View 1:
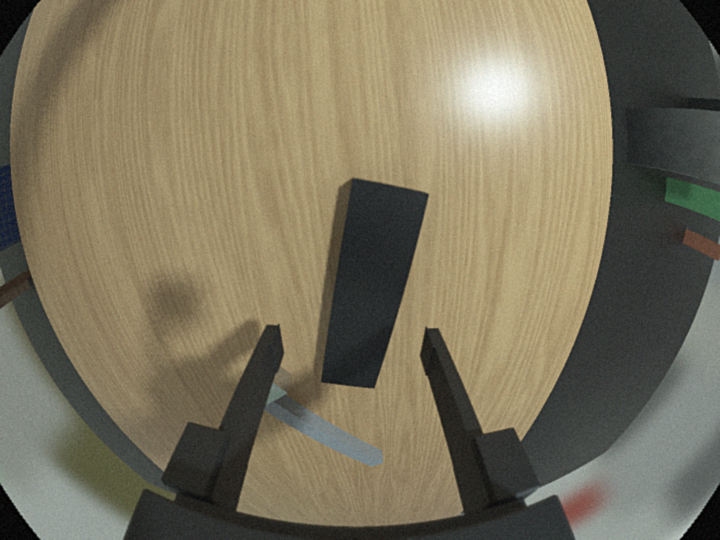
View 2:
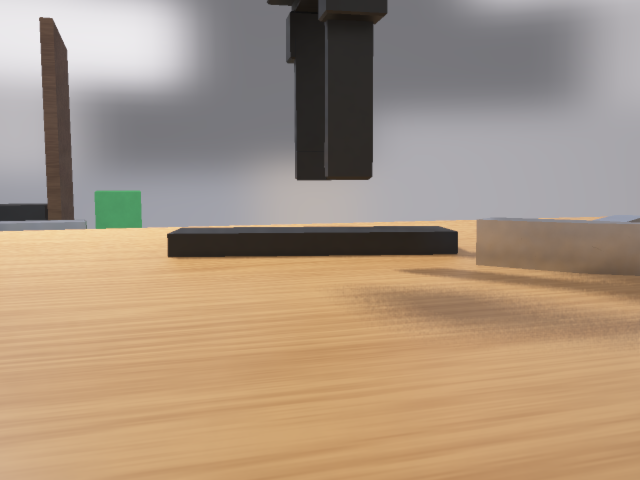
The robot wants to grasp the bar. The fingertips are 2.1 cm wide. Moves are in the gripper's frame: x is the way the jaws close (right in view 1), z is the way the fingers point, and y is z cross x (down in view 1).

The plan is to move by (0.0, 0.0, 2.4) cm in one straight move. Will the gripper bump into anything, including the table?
No.

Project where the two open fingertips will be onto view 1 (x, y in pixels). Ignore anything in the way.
(290, 316) and (414, 318)

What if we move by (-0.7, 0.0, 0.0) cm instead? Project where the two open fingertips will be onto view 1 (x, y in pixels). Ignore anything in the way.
(271, 338) and (411, 342)

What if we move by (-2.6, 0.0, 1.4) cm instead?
(248, 322) and (375, 327)

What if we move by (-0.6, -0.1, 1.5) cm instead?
(279, 322) and (408, 325)

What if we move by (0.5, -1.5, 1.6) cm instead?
(293, 302) and (427, 304)

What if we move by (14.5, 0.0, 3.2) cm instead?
(494, 310) and (566, 306)
